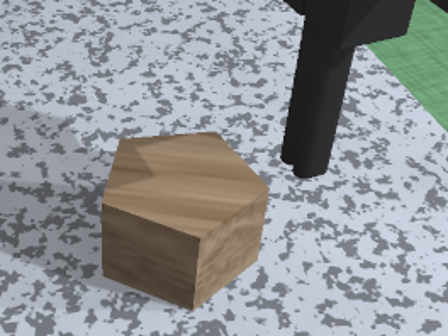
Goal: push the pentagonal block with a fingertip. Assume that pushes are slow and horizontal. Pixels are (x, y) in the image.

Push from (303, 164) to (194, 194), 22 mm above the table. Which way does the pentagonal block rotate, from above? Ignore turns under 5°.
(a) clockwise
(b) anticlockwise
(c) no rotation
c

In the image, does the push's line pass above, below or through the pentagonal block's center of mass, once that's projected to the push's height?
Through it

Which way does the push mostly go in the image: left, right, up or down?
left
